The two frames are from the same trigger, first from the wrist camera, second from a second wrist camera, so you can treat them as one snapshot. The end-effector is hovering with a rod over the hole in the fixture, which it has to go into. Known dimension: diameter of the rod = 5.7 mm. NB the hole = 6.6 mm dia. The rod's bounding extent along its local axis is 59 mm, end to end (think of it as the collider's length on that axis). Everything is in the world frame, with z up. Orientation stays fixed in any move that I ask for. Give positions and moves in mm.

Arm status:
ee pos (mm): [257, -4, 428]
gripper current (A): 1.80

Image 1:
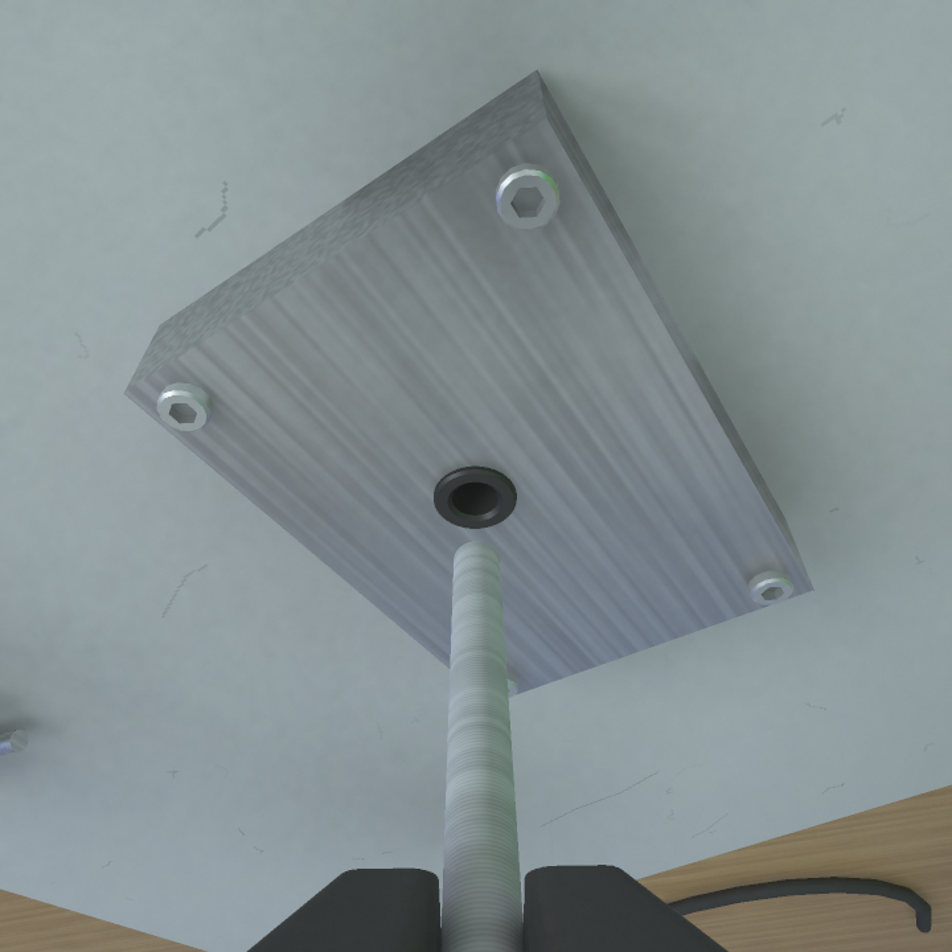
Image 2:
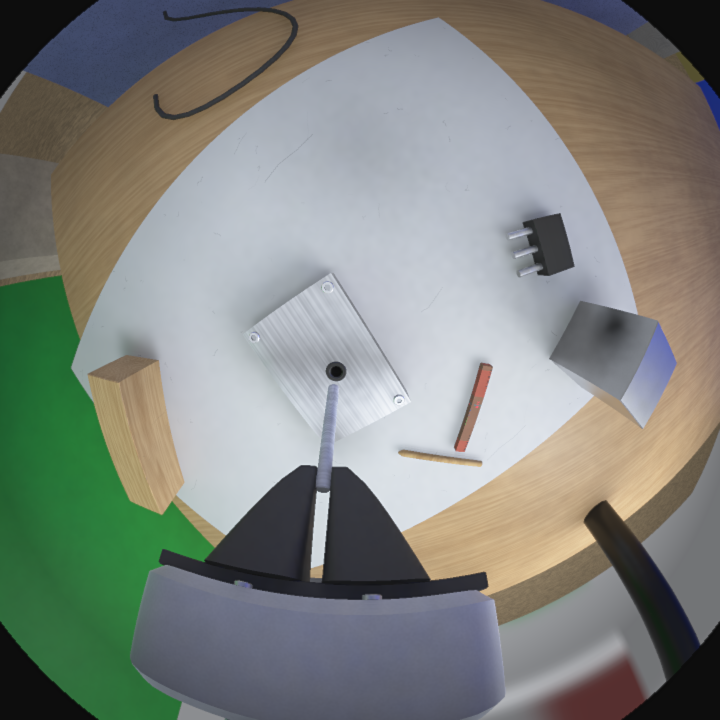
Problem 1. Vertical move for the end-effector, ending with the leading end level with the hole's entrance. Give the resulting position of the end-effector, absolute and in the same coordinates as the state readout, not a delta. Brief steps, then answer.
Now at [257, -4, 428]
Move by [0, 0, -14]
x: 257 + 0 = 257
y: -4 + 0 = -4
z: 428 - 14 = 414
So: [257, -4, 414]
